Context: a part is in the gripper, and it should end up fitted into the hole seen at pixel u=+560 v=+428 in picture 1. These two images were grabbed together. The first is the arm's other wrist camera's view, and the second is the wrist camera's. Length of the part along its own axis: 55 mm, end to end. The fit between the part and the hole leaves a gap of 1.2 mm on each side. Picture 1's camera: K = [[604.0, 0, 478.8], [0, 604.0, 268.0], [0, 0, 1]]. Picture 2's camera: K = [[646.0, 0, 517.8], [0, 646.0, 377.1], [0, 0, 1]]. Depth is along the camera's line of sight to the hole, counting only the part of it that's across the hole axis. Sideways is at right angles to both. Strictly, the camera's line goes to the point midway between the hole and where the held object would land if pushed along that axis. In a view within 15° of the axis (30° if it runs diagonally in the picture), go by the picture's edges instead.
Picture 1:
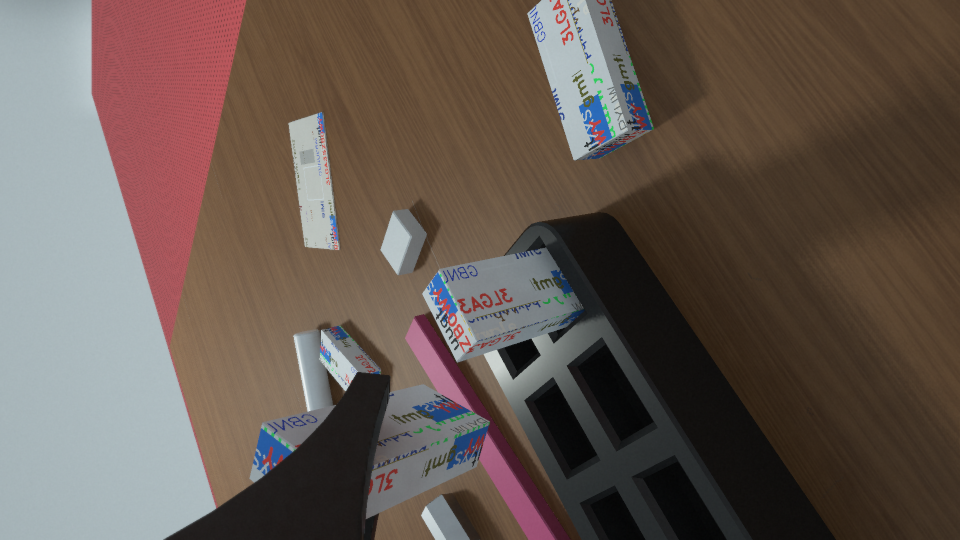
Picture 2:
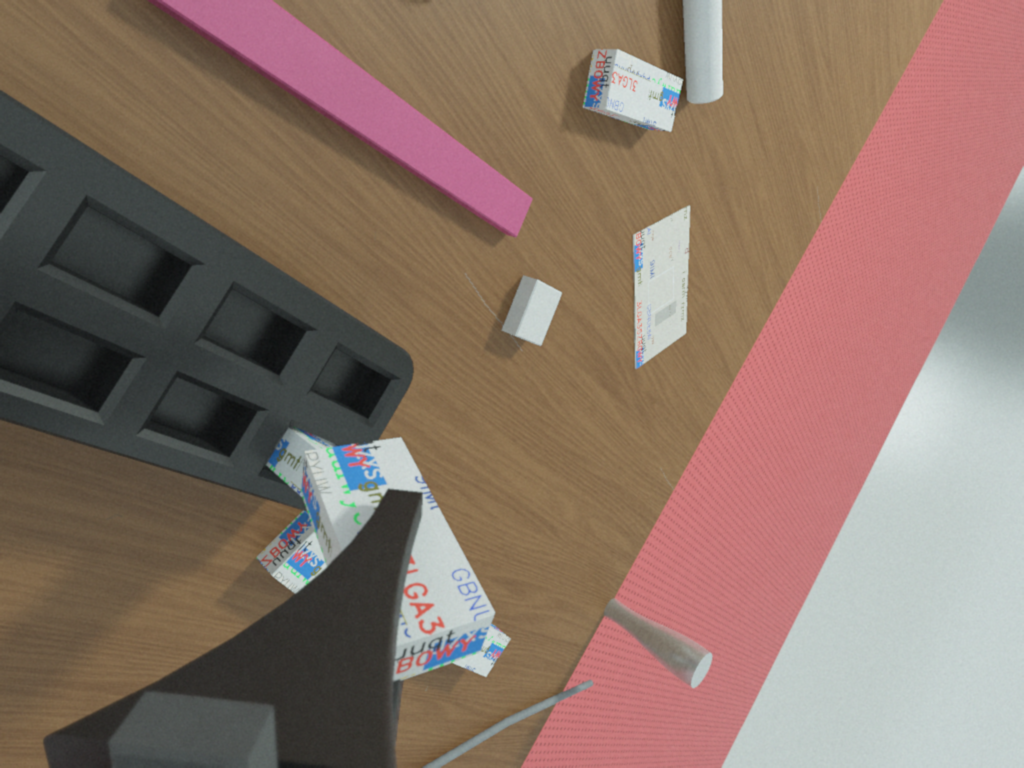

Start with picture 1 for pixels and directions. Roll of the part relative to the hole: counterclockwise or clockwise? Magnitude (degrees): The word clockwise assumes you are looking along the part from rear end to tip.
counterclockwise, 36°
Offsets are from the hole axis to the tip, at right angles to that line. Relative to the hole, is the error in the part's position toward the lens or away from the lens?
Toward the lens
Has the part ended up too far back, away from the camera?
No
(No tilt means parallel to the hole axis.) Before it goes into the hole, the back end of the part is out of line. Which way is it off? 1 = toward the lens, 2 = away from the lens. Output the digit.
1
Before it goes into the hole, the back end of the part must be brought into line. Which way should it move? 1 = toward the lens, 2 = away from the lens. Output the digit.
2
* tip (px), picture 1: [449, 424]
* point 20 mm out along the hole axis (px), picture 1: [516, 449]
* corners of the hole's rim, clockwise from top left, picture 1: [529, 403], [552, 384], [593, 456], [567, 472]
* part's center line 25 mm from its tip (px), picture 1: [388, 444]
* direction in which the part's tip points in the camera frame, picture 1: [0.56, 0.01, 0.83]
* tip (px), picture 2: [351, 463]
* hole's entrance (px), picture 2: [260, 336]
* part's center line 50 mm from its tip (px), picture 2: [425, 631]
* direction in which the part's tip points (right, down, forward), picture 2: [-0.47, -0.58, 0.67]
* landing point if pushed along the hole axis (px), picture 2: [265, 399]
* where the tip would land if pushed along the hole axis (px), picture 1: [567, 377]
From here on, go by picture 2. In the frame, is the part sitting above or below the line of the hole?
Below
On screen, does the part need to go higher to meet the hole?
Yes
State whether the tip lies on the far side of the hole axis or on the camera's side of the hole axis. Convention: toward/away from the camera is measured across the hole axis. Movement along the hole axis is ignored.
far side
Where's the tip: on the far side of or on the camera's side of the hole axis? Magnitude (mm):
far side, 14 mm
